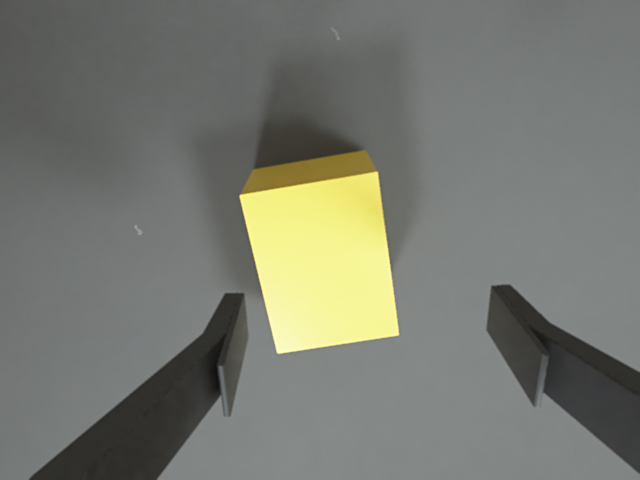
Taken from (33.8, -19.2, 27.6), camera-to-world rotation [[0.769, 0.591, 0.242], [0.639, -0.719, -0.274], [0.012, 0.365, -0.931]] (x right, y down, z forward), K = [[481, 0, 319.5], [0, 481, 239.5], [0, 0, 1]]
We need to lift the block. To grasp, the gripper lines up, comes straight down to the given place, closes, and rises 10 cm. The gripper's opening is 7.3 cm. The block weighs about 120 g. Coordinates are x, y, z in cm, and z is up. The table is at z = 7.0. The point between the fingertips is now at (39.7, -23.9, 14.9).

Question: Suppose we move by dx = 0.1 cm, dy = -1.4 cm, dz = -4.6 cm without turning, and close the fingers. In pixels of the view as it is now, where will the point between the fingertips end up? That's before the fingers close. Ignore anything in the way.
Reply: (332, 278)

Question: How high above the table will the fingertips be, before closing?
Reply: 3.3 cm

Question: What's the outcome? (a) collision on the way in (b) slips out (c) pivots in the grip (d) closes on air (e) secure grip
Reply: e

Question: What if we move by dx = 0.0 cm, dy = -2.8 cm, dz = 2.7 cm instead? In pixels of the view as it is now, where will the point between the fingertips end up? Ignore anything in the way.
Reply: (308, 432)

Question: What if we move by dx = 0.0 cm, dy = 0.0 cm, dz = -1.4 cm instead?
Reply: (363, 290)

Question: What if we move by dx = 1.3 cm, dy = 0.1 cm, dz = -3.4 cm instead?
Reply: (385, 284)

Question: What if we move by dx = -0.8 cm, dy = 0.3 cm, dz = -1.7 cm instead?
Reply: (348, 265)
